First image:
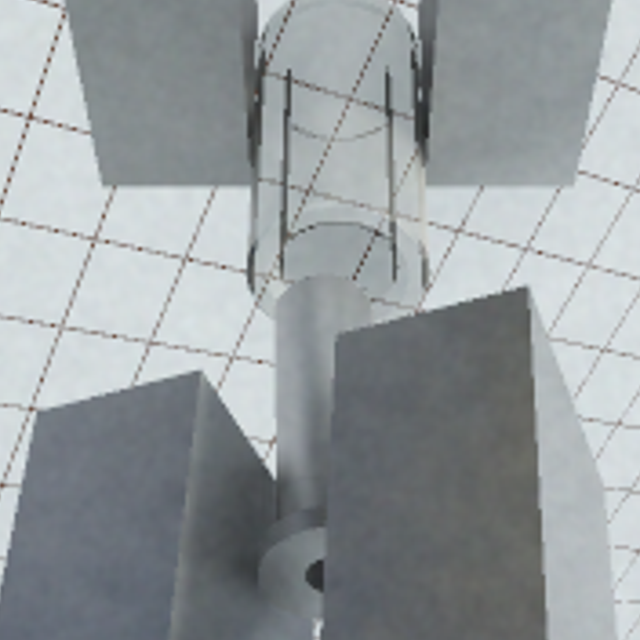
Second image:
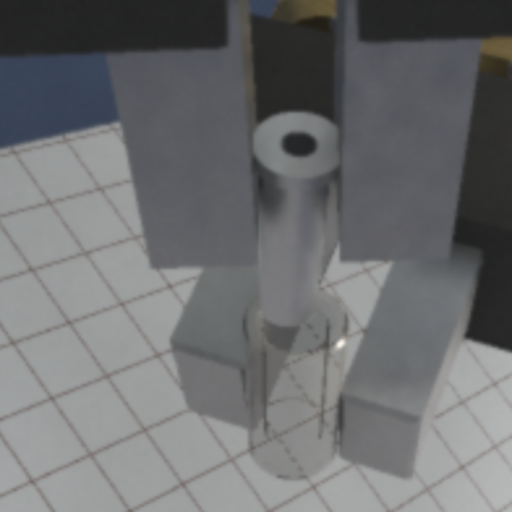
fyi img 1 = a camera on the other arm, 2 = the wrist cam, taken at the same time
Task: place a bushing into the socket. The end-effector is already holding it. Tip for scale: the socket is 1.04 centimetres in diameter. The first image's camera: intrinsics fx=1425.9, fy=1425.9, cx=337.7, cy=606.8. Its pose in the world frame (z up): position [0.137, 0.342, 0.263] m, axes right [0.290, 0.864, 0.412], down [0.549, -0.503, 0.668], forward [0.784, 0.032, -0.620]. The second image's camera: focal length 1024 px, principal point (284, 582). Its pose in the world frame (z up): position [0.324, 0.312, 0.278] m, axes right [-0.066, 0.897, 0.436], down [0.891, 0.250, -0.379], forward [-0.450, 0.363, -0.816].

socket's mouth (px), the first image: (338, 277)
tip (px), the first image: (324, 313)
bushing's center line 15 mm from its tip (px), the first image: (329, 442)
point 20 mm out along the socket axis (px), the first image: (338, 450)
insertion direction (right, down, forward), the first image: [0.00, -0.82, 0.57]
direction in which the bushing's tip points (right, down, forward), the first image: [-0.04, -0.81, 0.59]
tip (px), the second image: (287, 304)
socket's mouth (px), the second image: (295, 321)
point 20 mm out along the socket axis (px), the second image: (298, 220)
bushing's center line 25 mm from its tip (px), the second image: (297, 166)
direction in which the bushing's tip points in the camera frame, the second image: [-0.05, 0.45, 0.89]
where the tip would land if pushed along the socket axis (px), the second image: (287, 322)
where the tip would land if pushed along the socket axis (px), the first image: (324, 282)
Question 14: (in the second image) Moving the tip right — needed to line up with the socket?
yes
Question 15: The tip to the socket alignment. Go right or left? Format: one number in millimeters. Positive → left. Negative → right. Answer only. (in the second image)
-1.3
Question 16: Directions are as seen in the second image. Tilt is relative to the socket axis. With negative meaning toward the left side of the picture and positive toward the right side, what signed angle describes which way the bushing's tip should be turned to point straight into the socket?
+2.4°
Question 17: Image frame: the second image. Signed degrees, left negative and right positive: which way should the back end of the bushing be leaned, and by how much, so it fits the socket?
-2.4°
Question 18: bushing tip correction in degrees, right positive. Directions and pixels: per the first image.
2.1
